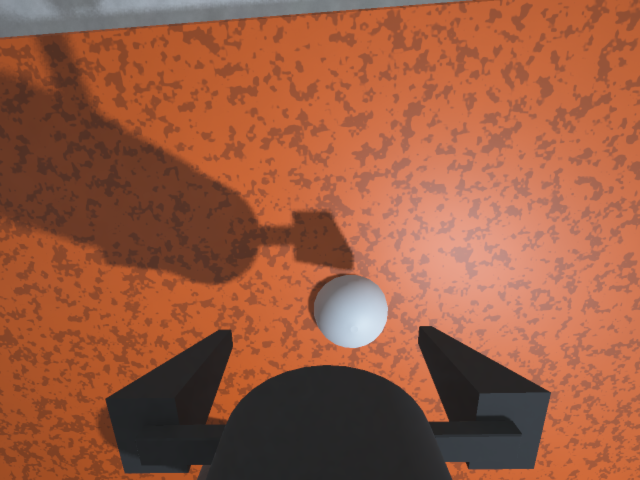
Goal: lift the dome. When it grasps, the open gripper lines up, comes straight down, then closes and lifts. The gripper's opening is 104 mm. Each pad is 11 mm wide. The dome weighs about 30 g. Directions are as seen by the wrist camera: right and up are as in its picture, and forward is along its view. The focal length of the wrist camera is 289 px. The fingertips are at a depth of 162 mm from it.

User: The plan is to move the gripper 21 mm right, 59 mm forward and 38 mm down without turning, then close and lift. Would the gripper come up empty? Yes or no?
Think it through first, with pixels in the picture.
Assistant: Open fingertips: (282, 361) and (419, 359)
Their height above the table: 18 mm
Way in: clear.
Between the pads: nothing. They close 6 mm to the side of it.
Answer: Yes
